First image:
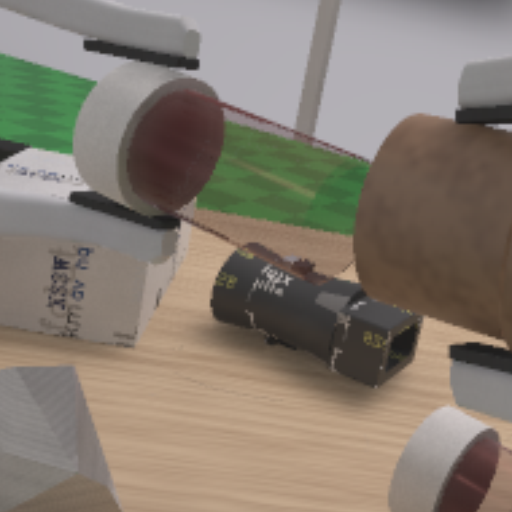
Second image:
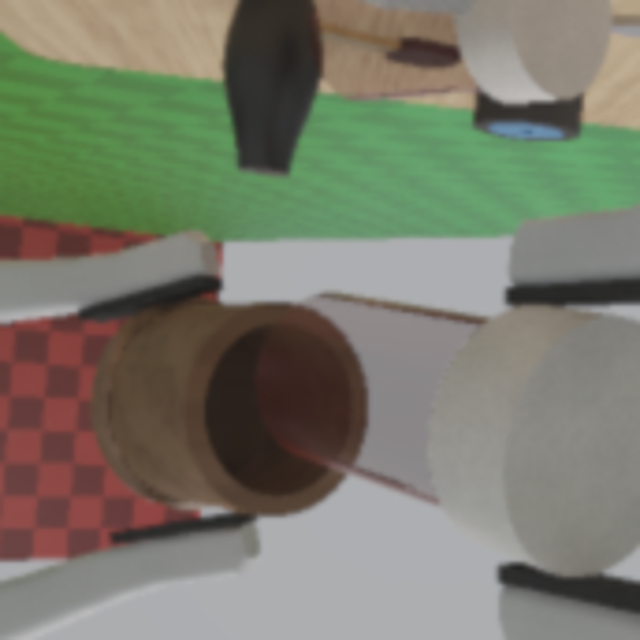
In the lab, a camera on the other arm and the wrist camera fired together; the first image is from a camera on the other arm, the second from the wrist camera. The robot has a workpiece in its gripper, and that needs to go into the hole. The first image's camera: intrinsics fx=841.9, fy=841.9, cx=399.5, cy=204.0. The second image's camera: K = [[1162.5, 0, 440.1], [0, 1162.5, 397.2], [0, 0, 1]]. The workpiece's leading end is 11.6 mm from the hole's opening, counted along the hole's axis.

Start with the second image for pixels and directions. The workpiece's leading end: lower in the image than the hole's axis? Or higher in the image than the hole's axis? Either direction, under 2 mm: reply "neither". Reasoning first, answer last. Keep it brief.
Tip at x=325, y=375, hole at x=282, y=409
Gap along the axis ≈ 11.6 mm
Pushed straight in, it lands at x=282, y=374
Its miss has a component of 35.1 px up in the image
Scale that way ≈ 6.45 px/mm
Offset = 35.1 / 6.45 = 5.4 mm
Answer: Higher

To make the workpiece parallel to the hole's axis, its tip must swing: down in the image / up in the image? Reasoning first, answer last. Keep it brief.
Tip at x=325, y=375
50 mm back along its center line: x=568, y=439
If it were straight, that would be at x=573, y=382
The difference has a component of 57.5 px down in the image
At about 8.71 px/mm, that's 57.5 / 8.71 = 6.6 mm
Its tail end leans asin(6.6 / 50) = 8° that way, so its tip points up in the image
Answer: Down
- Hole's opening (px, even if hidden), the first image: x=405, y=208
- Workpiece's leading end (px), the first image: x=344, y=223
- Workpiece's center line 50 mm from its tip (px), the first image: x=149, y=137
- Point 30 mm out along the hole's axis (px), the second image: x=402, y=417
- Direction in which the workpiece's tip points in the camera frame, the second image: [-0.64, -0.16, 0.75]
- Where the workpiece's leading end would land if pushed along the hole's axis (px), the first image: x=400, y=238

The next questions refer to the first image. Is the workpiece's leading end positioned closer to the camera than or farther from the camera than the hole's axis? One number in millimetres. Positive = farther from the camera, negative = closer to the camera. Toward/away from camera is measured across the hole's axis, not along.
1.1

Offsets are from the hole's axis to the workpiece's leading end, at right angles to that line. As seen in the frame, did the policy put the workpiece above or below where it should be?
Below

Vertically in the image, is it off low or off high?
Low
